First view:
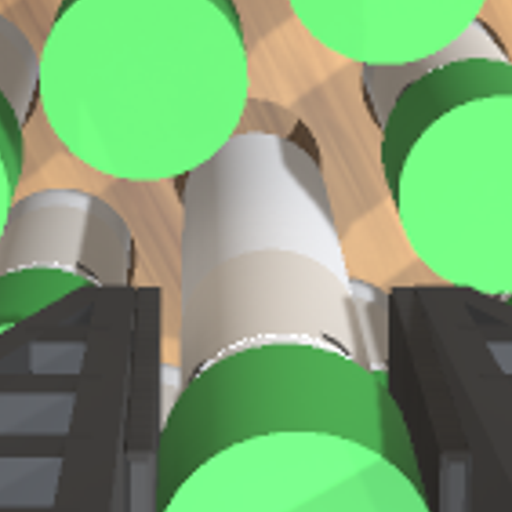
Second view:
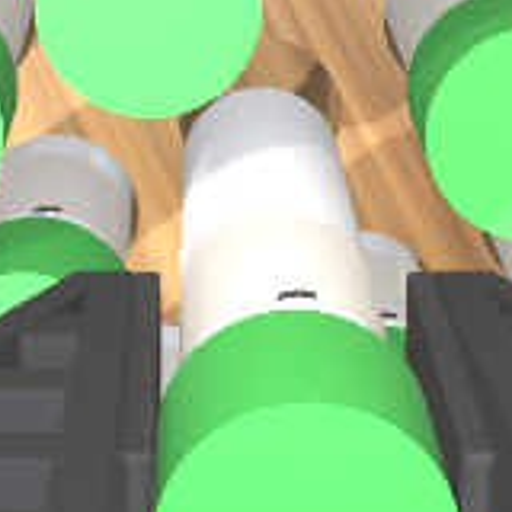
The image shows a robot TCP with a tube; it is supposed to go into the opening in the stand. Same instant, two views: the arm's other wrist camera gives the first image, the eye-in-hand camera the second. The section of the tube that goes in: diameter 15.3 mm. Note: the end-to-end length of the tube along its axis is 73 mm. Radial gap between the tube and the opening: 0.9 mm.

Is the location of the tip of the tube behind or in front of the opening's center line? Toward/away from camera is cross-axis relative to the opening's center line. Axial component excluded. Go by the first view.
in front
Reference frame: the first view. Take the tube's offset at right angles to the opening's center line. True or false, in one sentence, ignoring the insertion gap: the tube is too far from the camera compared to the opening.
False, it is not too far from the camera.
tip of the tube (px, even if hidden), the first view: (254, 199)
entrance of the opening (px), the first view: (247, 170)
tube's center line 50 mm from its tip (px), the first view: (278, 405)
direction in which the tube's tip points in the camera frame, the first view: [0.00, -0.19, 0.98]
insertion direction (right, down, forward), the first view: [0.00, -0.19, 0.98]
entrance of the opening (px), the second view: (259, 115)
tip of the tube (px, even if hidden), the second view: (260, 159)
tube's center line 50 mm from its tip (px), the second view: (286, 377)
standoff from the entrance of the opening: 12.5 mm
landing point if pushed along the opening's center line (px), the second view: (256, 122)
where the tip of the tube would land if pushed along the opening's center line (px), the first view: (250, 164)
